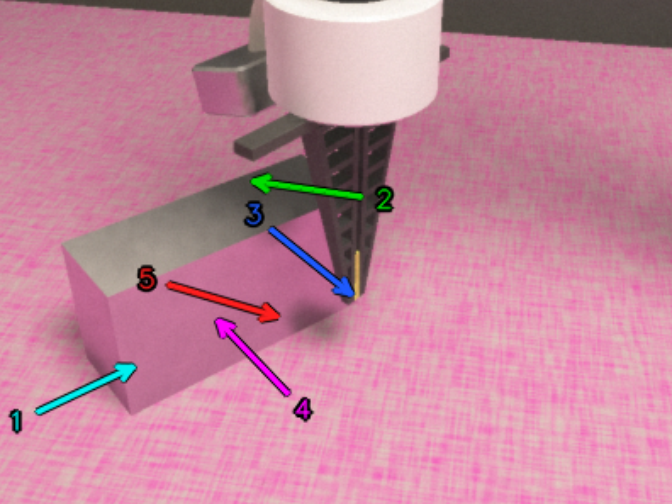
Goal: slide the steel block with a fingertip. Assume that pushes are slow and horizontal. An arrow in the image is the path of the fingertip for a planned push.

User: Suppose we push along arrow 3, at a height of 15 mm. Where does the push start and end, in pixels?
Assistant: From (271, 229) to (350, 293)

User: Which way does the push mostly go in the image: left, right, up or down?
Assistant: right

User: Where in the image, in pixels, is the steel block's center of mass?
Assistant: (222, 275)

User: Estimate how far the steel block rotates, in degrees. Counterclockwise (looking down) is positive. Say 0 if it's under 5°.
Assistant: -41
